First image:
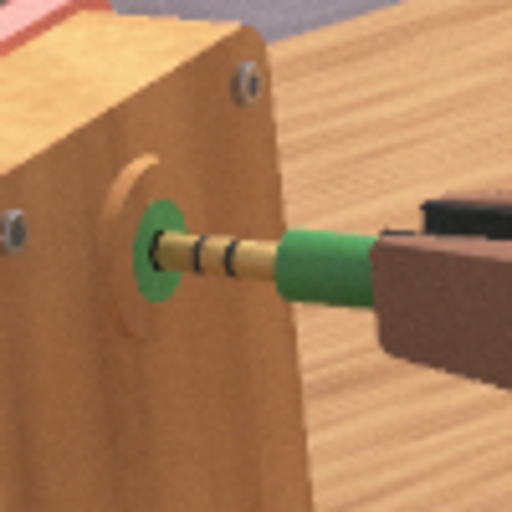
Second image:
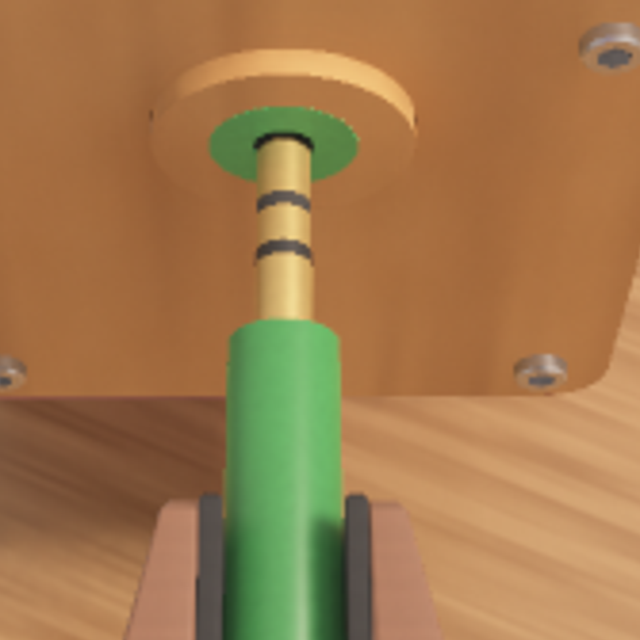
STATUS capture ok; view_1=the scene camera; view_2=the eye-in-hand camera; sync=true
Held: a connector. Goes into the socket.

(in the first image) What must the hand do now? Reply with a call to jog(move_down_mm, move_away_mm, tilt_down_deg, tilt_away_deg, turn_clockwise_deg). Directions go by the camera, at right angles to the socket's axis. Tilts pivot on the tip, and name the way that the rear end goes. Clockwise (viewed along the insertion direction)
jog(0.0, 0.0, 0, 0, 0)
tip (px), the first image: (161, 250)
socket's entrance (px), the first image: (160, 250)
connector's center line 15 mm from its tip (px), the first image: (302, 265)
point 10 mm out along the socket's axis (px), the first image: (253, 260)
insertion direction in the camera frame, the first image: [-0.81, -0.06, 0.59]
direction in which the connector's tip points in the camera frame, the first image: [-0.81, -0.06, 0.59]
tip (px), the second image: (283, 148)
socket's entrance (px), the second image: (283, 146)
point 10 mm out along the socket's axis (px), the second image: (283, 283)
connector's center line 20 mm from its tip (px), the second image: (283, 435)
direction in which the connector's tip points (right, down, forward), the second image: [0.00, -0.79, 0.61]
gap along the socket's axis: 0 mm
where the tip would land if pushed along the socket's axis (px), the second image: (283, 146)
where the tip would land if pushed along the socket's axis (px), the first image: (160, 250)
